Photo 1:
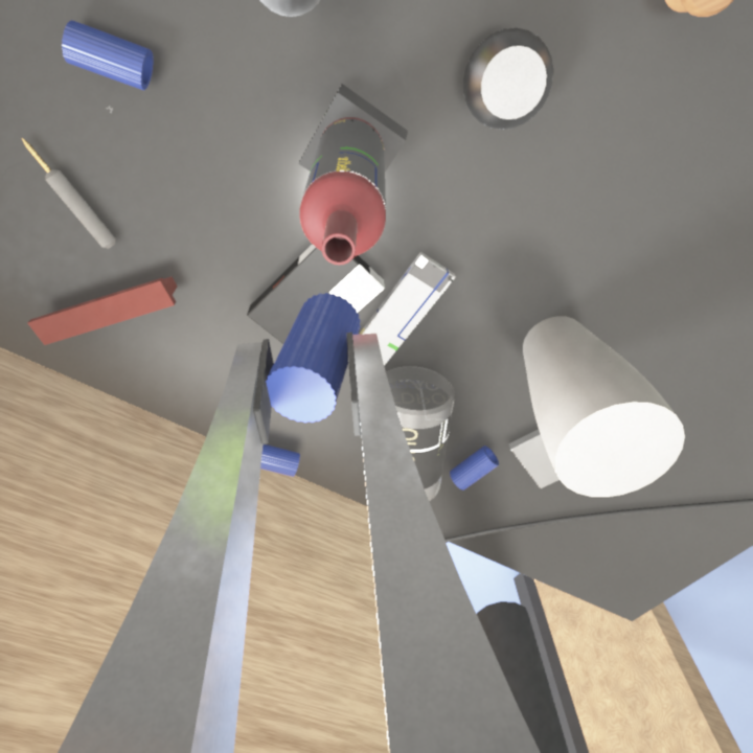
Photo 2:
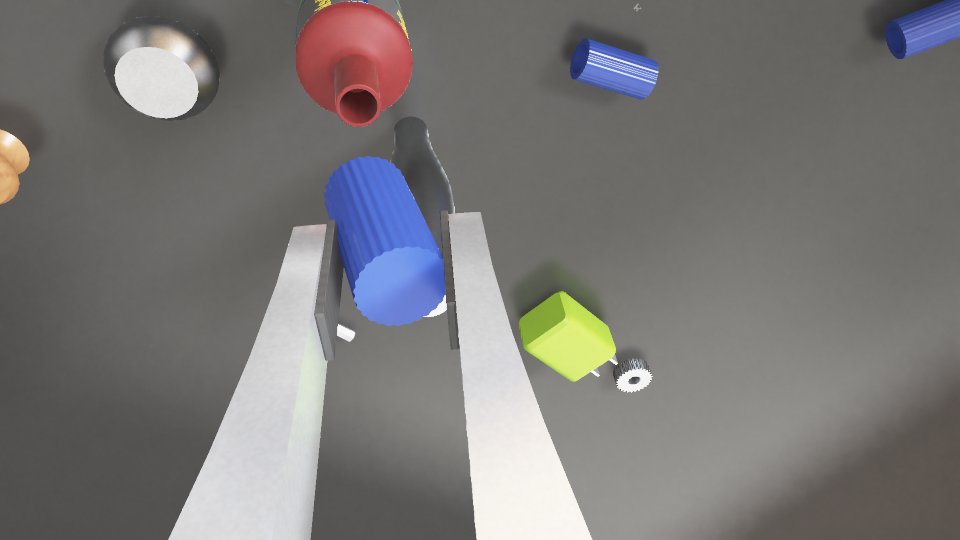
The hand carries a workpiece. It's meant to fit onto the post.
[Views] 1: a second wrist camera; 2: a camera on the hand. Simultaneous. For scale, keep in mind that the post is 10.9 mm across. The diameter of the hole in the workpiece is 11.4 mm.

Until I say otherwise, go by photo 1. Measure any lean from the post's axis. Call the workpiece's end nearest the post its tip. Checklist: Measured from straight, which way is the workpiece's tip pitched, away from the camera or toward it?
The tip is pitched 2° toward the camera.
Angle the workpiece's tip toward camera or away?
away
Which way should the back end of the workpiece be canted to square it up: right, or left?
It should be canted right.
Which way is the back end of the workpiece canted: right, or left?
It's canted left.
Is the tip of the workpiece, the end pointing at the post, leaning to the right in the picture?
Yes
